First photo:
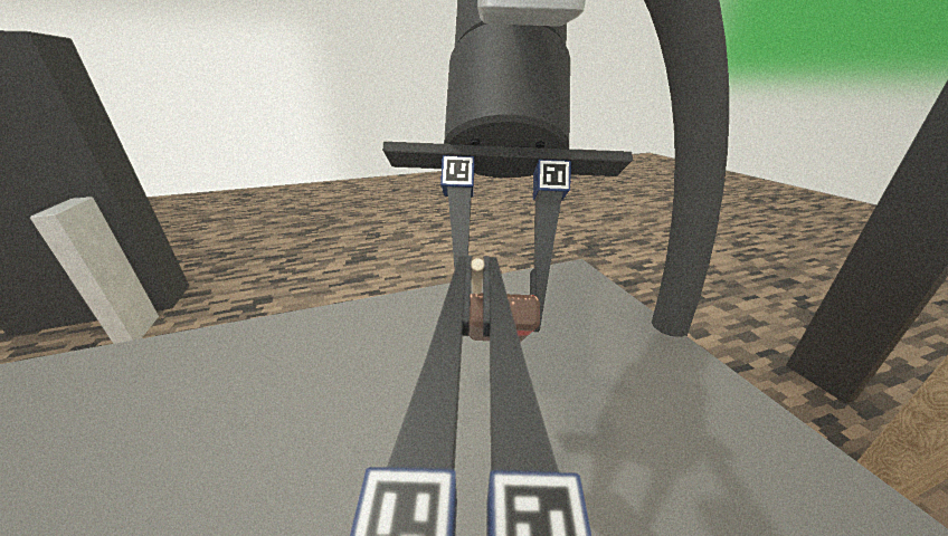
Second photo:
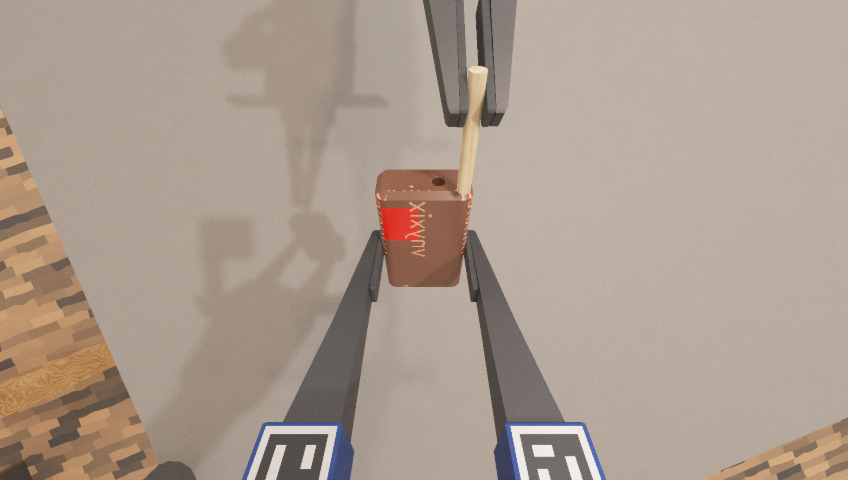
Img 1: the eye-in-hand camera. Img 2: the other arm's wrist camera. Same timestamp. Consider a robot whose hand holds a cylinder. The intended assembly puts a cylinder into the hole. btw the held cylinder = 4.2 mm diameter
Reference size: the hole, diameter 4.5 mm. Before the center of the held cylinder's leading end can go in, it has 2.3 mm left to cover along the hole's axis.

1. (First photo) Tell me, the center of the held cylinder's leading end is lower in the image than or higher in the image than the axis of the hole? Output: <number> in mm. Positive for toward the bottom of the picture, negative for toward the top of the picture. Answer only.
-8

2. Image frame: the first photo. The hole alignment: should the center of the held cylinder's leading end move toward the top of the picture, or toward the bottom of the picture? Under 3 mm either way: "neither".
down

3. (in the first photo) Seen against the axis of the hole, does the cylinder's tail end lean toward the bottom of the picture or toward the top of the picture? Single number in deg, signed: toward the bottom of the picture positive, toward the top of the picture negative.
0
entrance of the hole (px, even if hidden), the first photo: [493, 307]
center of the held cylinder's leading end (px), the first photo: [477, 289]
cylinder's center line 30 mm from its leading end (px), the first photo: [477, 268]
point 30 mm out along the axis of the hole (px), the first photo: [497, 290]
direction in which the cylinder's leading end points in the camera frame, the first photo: [0.00, 0.31, 0.95]
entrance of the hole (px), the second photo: [438, 181]
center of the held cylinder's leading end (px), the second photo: [463, 189]
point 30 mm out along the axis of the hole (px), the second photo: [442, 87]
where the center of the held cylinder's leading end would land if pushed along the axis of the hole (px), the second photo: [462, 195]
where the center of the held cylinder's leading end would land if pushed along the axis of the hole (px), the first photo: [476, 291]
